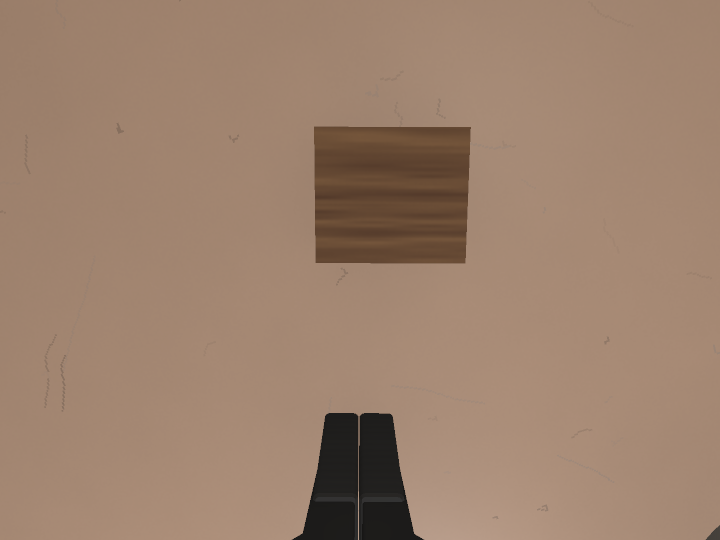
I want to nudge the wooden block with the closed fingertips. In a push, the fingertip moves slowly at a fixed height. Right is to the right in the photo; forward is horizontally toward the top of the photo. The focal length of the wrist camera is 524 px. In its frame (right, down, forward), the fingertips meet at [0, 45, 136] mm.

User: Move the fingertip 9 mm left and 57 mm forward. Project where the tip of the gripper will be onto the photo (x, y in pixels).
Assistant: [320, 221]

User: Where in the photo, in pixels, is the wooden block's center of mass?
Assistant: [389, 195]

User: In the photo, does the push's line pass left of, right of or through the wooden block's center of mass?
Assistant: Left of it

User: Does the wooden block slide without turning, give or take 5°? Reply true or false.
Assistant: false
